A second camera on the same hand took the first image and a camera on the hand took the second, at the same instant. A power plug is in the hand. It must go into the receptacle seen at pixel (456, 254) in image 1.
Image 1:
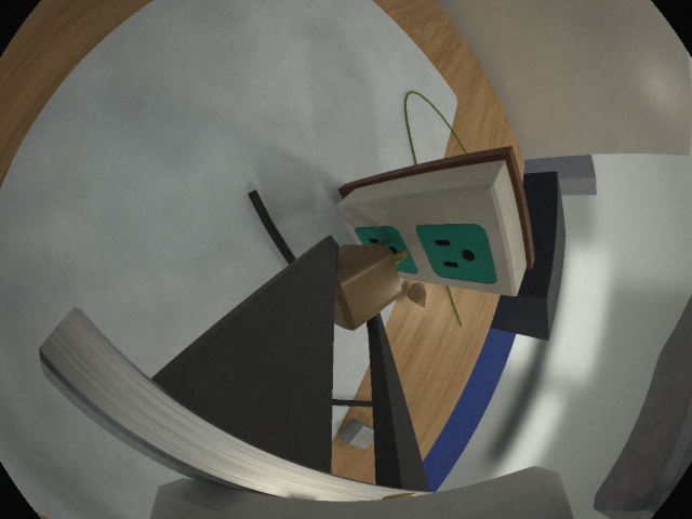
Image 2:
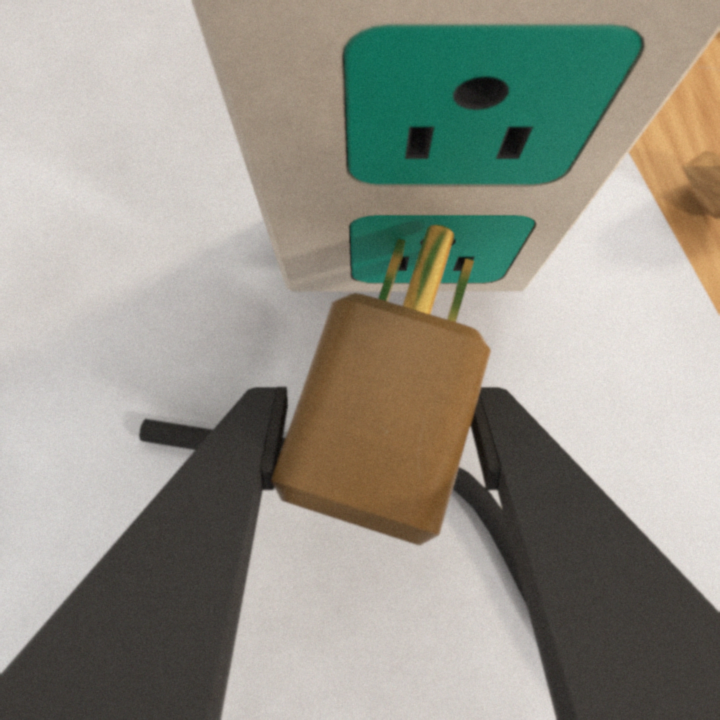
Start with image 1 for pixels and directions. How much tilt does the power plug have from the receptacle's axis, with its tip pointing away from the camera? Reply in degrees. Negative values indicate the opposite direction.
12

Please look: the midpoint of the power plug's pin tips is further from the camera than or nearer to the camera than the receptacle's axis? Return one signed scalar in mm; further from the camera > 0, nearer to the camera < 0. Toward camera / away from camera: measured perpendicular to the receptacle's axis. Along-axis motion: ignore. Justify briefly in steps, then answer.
Image 1: tip at [396, 252], receptacle at [456, 254]
Image 2: tip at [437, 243], receptacle at [472, 121]
Let g be the gap along the axis, d the offset away from image 1's camera, and s the offset to the right in image 1
s ≈ -23.8 mm
In image 1 it looks 15.5 mm out along the axis: 0.76 g + 0.64 d + 0.09 s = 15.5
In image 2 it looks -7.0 mm across the axis (right is positive): 0.53 d + 0.85 s = -7.0
Solving: g = 2.2 mm, d = 25.0 mm
So: 25.0
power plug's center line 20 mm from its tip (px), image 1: [369, 269]
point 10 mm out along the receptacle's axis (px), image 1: [446, 270]
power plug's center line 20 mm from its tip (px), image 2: [404, 348]
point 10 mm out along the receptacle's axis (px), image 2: [475, 194]
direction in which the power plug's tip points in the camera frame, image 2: [0.30, -0.93, 0.21]
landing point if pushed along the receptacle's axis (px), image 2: [437, 232]
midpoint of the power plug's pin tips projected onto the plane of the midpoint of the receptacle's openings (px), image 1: [398, 250]

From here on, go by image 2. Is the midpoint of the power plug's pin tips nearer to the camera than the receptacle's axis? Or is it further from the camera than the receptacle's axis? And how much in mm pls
further, 34.0 mm

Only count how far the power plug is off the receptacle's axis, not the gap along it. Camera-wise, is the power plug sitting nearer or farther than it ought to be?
farther
